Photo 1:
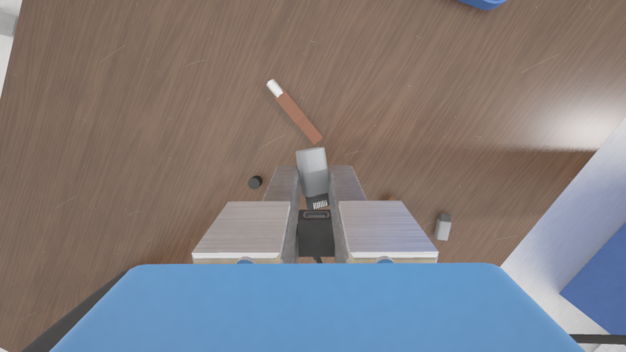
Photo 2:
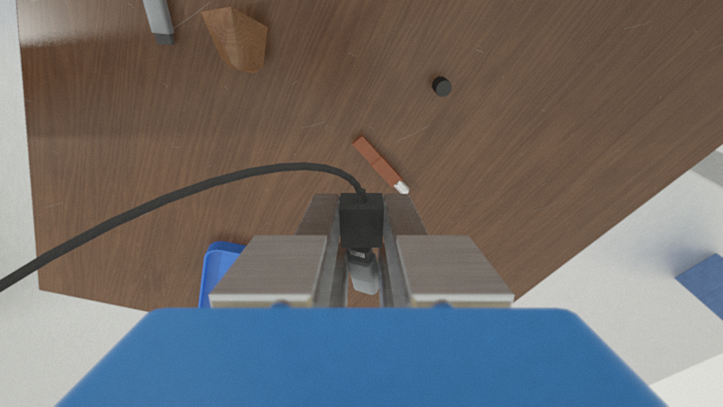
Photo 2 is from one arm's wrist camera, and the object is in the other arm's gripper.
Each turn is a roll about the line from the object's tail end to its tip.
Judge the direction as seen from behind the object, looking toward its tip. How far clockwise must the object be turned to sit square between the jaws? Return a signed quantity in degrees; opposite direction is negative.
25
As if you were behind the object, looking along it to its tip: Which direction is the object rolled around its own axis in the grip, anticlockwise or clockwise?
anticlockwise
